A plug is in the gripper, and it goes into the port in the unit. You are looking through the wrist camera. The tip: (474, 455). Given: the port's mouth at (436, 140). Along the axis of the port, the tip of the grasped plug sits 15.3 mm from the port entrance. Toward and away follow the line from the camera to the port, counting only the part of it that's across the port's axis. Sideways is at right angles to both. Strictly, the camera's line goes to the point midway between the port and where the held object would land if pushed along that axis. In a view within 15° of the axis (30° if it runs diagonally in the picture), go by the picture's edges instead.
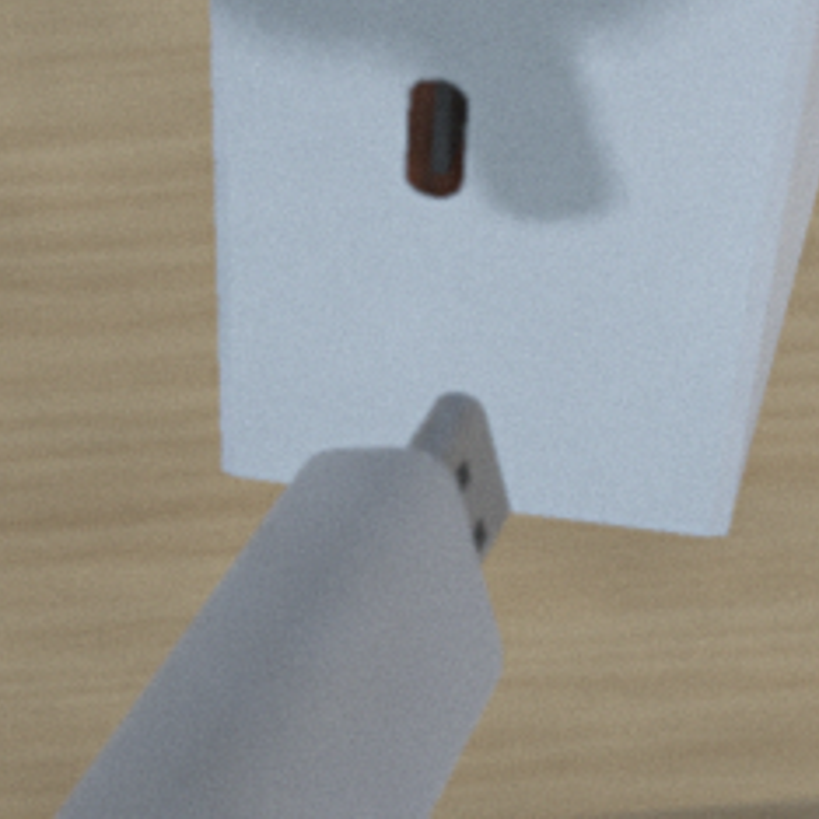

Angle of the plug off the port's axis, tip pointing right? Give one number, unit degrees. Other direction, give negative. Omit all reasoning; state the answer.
8

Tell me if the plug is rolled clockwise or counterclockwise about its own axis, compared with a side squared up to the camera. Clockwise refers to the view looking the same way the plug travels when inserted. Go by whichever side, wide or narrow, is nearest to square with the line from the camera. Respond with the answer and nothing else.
counterclockwise

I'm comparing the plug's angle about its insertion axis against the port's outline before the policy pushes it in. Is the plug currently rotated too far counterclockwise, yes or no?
Yes.

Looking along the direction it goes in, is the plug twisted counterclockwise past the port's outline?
Yes.

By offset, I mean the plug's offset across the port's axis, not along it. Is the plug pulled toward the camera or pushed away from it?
pushed

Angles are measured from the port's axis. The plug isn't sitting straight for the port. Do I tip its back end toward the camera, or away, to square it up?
Away

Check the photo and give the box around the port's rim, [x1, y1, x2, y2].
[404, 77, 468, 199]

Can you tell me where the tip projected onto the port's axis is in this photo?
(324, 368)

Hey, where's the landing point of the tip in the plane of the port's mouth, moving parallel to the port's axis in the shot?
(566, 224)

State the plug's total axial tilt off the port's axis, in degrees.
10
